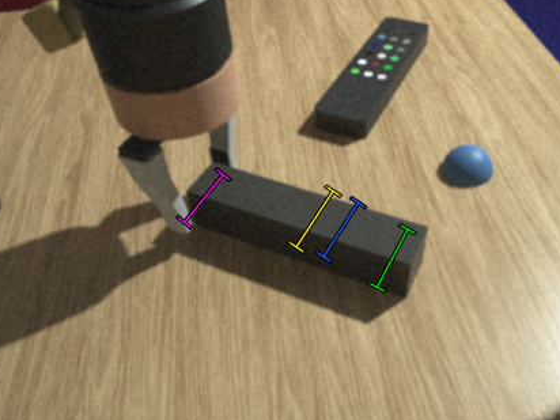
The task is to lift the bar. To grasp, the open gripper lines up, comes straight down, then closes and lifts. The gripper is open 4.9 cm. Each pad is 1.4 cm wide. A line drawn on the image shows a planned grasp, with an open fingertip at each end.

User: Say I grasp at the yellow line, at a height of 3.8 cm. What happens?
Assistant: The fingers miss it, and close on air.
